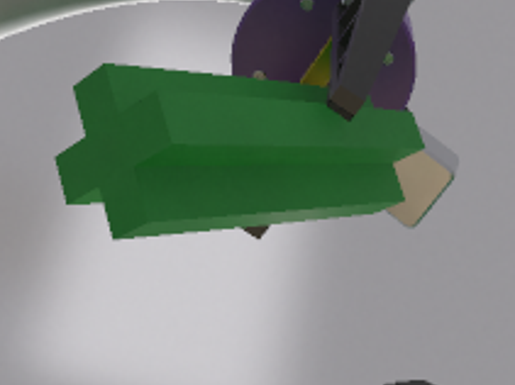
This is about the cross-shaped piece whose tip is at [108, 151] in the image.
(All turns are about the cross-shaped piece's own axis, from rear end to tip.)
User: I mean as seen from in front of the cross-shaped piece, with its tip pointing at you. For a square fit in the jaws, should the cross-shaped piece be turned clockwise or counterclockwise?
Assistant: Counterclockwise
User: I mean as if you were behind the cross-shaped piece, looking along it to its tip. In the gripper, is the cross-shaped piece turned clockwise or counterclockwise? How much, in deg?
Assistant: 26° counterclockwise
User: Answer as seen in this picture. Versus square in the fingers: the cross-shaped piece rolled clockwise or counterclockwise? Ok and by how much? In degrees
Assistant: 26° clockwise
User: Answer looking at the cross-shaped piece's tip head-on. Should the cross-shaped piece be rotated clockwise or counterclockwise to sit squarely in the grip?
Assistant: Counterclockwise
